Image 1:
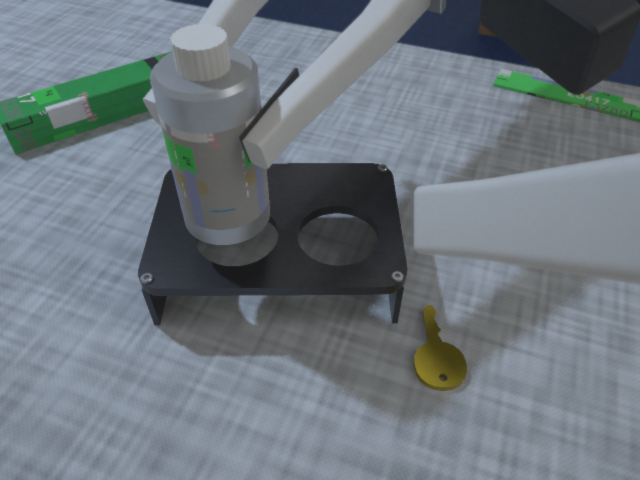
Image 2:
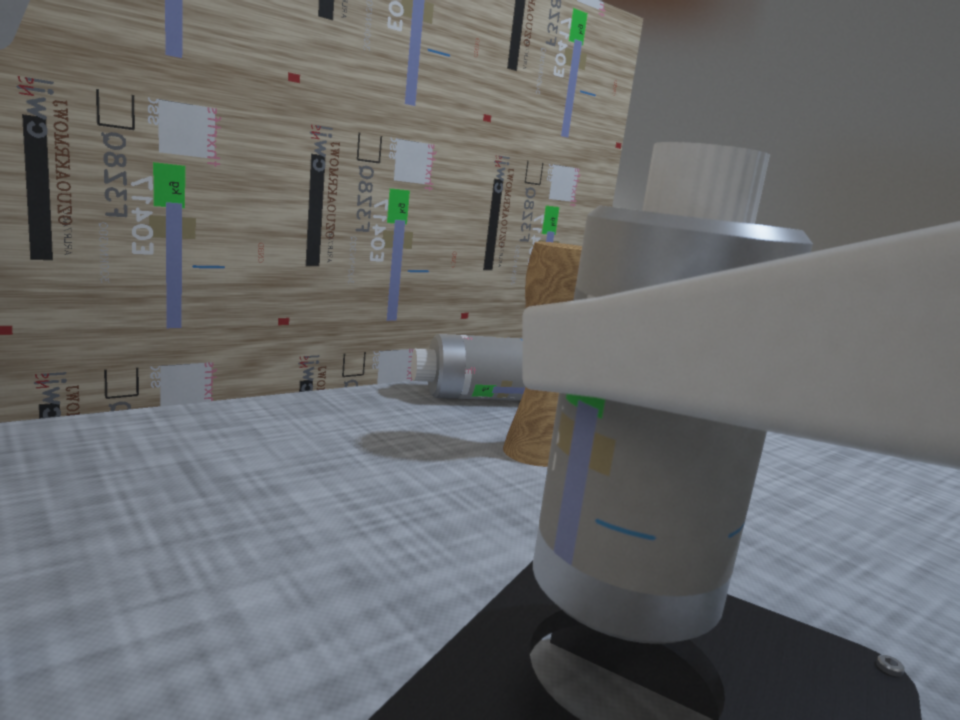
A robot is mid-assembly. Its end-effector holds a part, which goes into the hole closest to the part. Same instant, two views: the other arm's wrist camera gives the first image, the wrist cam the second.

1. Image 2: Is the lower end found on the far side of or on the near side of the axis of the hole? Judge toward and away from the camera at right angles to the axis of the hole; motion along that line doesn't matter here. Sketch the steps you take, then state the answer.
Image 2: lower end at [623, 586], hole at [624, 664]
Image 1: lower end at [228, 216], hole at [237, 234]
Let g be the gap along the axis, d the offset away from image 2's camera, and s the offset to the right in image 2
s ≈ -3.4 mm
In image 2 it looks 14.8 mm out along the axis: 0.8 g + 0.6 d + 0.01 s = 14.8
In image 1 it looks -3.0 mm across the axis (right is positive): -1.0 d = -3.0
Solving: g = 16.3 mm, d = 3.0 mm
Answer: Far side
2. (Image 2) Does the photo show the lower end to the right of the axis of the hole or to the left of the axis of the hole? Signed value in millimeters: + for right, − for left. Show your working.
Lower end at [623, 586], hole at [624, 664]
Gap along the axis ≈ 16.3 mm
Pushed straight in, it lands at [611, 651]
Its miss has a component of 16.1 px left
Scale that way ≈ 4.81 px/mm
Offset = 16.1 / 4.81 = 3.3 mm
Answer: -3.3
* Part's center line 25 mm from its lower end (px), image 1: [221, 176]
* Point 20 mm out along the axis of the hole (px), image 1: [232, 205]
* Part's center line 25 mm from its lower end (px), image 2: [644, 480]
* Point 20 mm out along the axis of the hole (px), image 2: [641, 583]
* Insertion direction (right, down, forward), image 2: [-0.12, 0.96, 0.25]
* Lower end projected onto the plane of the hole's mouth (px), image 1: [231, 240]
